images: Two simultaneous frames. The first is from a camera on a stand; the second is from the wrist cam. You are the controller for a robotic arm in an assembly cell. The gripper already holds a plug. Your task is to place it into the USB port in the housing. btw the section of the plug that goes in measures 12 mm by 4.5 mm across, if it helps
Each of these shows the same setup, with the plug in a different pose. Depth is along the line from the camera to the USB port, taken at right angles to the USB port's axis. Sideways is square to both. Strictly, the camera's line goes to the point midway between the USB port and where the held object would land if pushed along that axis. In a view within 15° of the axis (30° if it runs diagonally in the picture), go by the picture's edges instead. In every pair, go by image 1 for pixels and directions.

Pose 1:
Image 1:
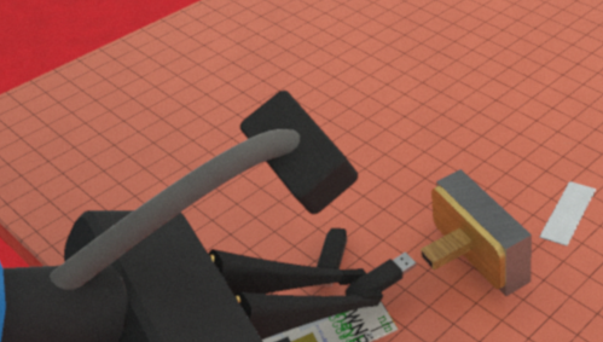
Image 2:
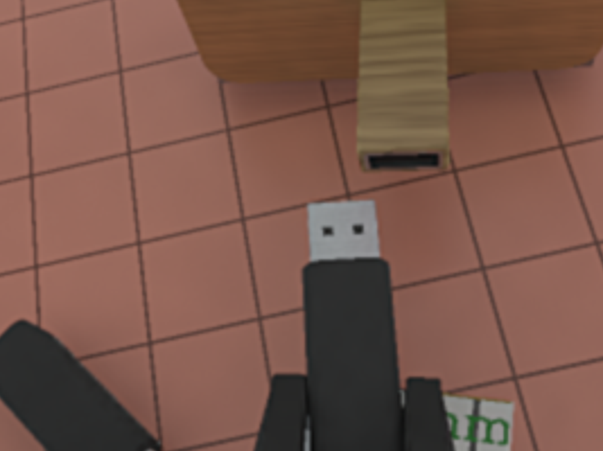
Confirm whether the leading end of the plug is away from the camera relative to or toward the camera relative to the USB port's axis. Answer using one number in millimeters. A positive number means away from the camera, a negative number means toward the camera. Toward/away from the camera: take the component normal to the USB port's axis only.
11.2
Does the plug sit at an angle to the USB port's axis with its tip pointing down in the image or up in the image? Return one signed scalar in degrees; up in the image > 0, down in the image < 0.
4.3
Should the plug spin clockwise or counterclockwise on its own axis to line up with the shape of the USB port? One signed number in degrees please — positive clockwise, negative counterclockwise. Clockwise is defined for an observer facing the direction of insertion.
-5.5
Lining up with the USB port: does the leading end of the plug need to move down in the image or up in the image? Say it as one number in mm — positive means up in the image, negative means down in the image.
-5.5
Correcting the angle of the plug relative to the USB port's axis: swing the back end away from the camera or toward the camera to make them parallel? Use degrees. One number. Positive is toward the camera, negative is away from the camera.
-2.8
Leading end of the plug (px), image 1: (410, 259)

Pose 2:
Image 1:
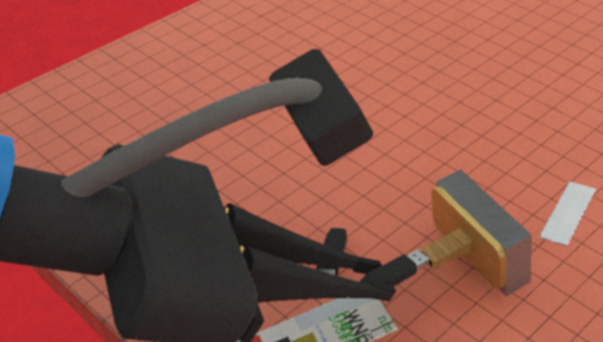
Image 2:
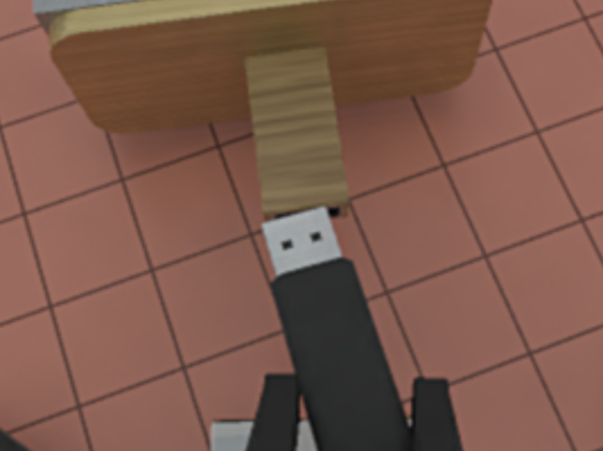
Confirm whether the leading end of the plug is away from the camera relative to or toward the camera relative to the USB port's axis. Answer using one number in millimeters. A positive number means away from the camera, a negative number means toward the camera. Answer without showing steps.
0.2
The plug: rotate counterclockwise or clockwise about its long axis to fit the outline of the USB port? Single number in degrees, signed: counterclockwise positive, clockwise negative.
0.0
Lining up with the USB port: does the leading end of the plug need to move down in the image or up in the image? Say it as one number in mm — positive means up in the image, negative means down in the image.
-3.1
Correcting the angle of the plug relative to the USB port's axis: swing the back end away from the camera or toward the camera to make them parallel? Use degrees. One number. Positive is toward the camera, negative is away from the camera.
-13.1
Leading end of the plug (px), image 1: (423, 256)

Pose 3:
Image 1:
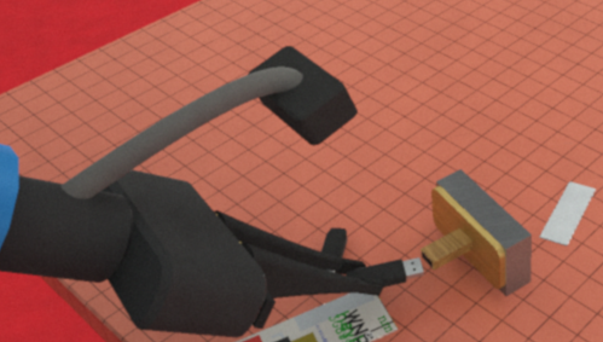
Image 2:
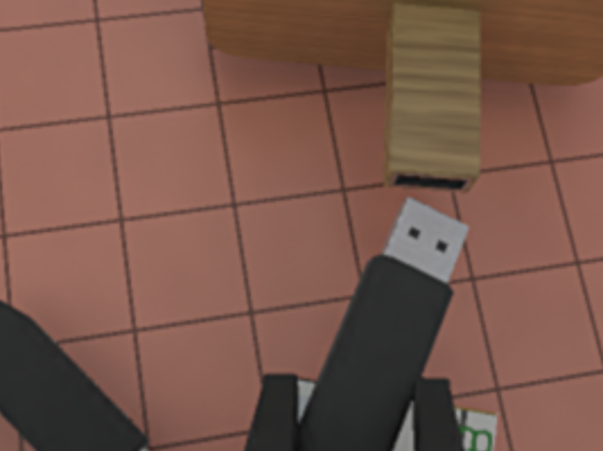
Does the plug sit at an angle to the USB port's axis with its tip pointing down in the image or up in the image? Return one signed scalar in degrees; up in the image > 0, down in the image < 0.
-15.7
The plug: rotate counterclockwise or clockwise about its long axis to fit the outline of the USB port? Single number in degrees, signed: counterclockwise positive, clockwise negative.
8.0
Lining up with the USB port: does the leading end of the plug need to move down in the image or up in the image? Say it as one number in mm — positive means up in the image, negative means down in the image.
2.3
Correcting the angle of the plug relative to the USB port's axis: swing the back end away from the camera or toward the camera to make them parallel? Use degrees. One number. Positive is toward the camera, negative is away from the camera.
12.4
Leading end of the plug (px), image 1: (421, 266)

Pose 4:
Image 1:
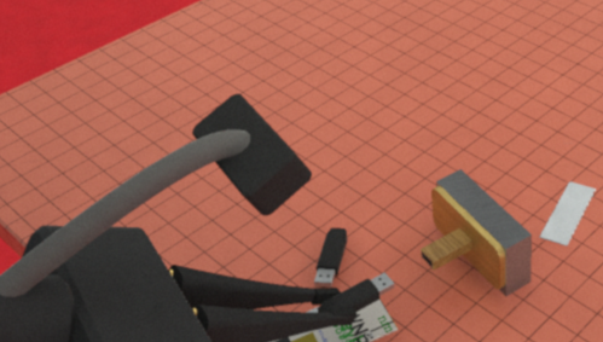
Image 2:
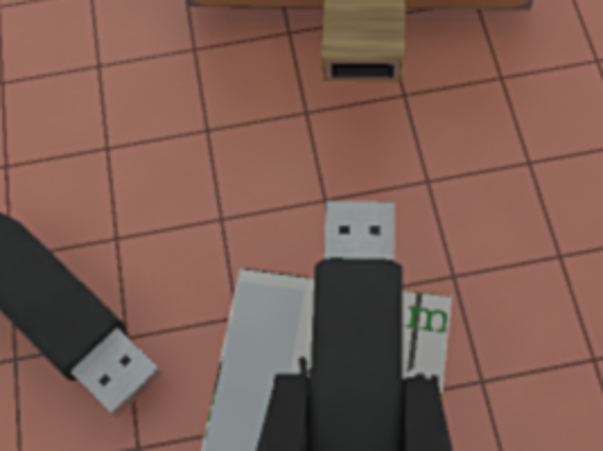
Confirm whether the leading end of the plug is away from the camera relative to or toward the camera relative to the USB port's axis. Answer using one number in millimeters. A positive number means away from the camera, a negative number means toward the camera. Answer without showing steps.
0.0
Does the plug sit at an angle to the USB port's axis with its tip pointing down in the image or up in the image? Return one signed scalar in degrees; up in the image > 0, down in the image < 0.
0.0
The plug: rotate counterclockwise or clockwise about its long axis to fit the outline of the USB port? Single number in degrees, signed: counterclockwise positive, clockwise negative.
0.0
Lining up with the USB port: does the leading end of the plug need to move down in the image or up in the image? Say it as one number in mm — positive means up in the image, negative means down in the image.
0.0
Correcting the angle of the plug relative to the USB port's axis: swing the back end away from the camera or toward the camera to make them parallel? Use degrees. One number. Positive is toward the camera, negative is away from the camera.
0.0
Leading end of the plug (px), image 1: (389, 279)

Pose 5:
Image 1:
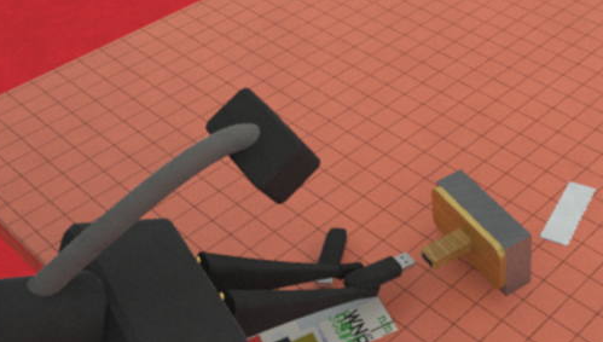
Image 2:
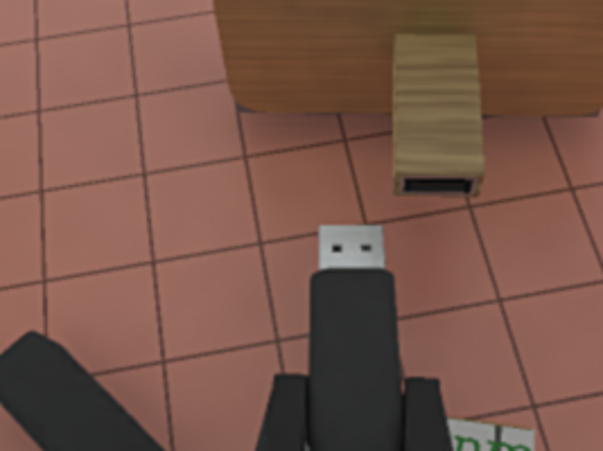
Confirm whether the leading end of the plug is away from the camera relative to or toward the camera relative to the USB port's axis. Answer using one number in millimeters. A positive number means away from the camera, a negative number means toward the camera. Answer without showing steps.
17.9
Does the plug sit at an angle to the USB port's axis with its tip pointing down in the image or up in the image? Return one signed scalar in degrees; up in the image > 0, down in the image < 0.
-4.4
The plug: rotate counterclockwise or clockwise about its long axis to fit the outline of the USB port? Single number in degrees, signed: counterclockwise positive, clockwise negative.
0.0
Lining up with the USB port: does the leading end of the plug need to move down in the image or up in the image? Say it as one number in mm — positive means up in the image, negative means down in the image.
-5.4
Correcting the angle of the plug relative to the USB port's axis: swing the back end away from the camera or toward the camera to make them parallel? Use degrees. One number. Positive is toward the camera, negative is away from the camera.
-9.3
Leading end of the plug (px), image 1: (410, 259)

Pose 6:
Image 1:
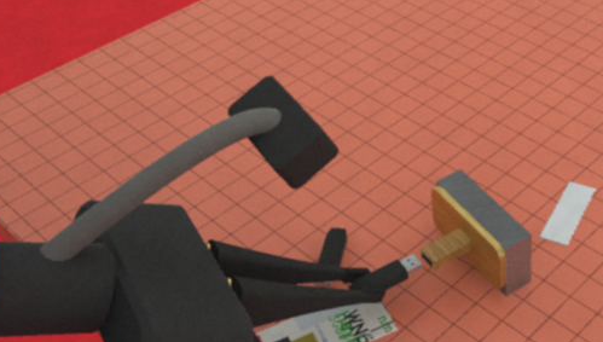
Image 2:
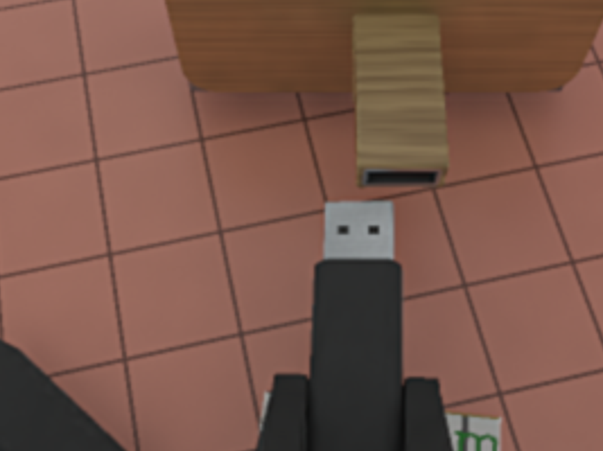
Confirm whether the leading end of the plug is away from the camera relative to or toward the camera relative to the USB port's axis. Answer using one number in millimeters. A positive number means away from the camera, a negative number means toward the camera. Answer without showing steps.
8.7
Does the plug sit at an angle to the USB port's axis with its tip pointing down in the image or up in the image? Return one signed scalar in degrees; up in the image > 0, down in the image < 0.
-1.2
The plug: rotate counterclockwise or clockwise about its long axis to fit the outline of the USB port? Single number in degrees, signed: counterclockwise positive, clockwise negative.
-6.4
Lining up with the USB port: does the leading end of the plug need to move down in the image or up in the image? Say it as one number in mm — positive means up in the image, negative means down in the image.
-2.0
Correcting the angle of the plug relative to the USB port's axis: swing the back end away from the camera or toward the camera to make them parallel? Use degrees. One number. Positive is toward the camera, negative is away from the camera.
2.2
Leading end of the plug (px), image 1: (418, 260)
